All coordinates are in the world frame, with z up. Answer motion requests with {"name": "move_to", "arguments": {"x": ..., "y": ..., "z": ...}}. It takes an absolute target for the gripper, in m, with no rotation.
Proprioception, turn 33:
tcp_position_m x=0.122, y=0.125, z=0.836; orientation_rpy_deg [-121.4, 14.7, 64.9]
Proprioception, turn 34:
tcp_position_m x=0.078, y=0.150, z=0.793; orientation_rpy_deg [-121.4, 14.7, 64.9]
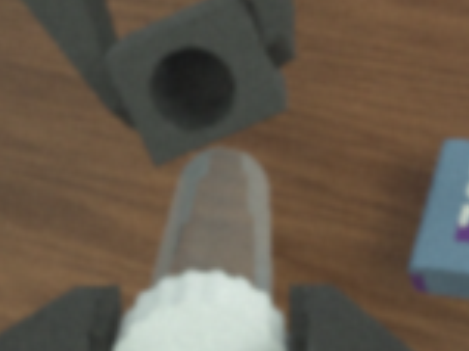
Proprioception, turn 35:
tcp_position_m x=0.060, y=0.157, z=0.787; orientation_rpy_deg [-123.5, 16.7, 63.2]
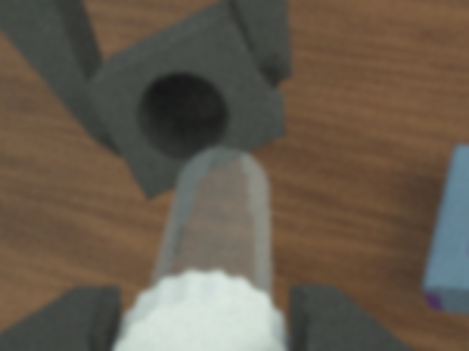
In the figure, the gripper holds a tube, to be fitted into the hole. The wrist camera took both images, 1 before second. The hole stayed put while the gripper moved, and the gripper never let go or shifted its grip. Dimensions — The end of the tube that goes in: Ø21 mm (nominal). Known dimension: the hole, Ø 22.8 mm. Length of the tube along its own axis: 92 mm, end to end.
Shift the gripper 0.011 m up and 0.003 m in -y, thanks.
{"name": "move_to", "arguments": {"x": 0.060, "y": 0.154, "z": 0.798}}
